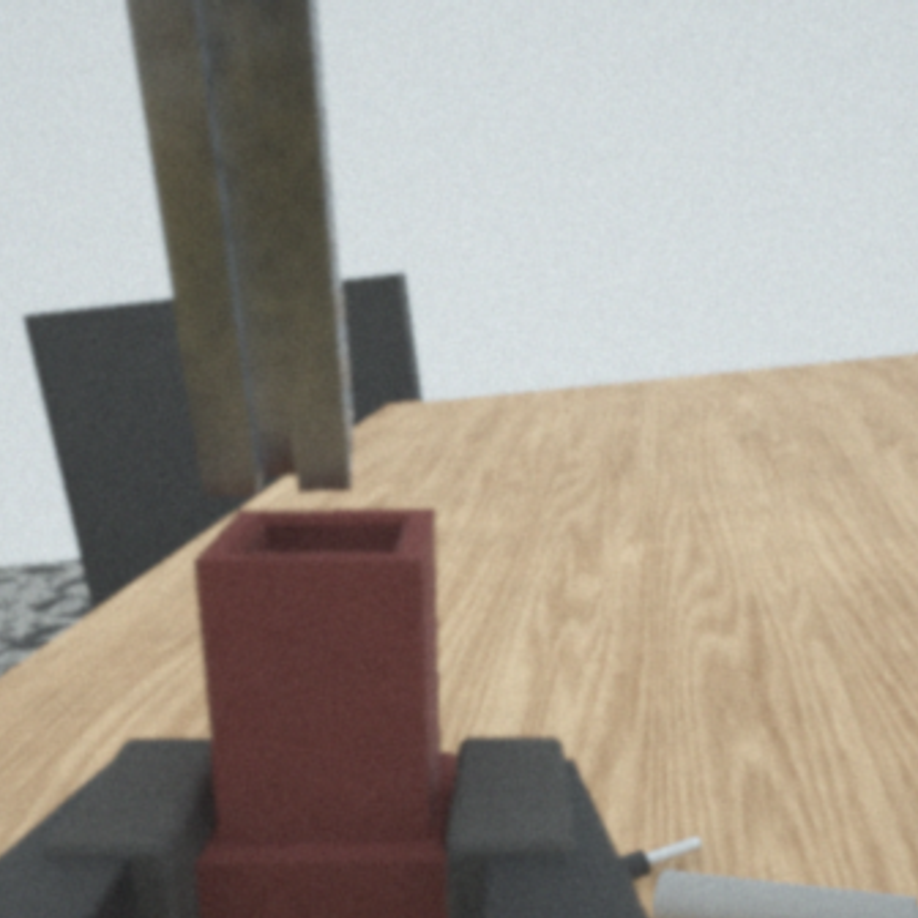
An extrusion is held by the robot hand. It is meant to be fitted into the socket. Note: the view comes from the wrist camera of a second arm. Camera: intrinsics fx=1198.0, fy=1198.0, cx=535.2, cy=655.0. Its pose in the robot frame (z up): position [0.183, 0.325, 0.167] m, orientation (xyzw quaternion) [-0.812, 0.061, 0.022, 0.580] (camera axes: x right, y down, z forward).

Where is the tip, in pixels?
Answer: [282, 463]
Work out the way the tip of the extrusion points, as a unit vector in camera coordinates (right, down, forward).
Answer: [-0.01, 0.84, 0.55]
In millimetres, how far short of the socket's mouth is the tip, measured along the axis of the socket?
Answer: 4.6 mm
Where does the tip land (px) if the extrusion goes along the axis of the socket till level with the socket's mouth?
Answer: [287, 526]
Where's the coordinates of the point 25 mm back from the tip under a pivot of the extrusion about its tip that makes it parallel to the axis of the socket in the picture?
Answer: [256, 80]
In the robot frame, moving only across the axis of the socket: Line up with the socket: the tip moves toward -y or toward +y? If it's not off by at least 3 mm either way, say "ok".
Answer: ok
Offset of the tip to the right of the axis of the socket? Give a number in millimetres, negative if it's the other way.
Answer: -2.6
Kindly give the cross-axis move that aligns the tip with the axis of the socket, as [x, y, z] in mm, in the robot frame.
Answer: [2.9, -2.0, -0.3]
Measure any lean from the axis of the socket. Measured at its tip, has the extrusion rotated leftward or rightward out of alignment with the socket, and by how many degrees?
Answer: Rightward, 2°
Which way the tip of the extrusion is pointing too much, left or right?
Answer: It points too much to the right.
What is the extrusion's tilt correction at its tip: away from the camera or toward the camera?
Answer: The tip needs 13° toward the camera.
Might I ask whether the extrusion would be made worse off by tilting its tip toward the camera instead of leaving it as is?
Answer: No
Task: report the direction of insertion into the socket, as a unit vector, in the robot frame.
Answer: [-0.11, 0.02, -0.99]
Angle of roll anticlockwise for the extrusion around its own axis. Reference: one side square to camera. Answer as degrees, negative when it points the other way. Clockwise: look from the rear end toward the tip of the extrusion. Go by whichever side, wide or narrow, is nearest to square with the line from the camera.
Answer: -6
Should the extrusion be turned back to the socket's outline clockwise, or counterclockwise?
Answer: clockwise
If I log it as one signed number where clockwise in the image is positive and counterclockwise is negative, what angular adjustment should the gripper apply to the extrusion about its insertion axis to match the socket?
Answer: 5°
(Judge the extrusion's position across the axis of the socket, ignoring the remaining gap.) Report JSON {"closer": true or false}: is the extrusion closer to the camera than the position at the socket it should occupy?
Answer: {"closer": false}
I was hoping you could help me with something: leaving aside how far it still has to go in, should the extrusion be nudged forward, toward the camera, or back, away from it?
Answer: forward
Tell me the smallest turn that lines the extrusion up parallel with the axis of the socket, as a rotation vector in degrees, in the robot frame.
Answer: [-13, 1, 1]
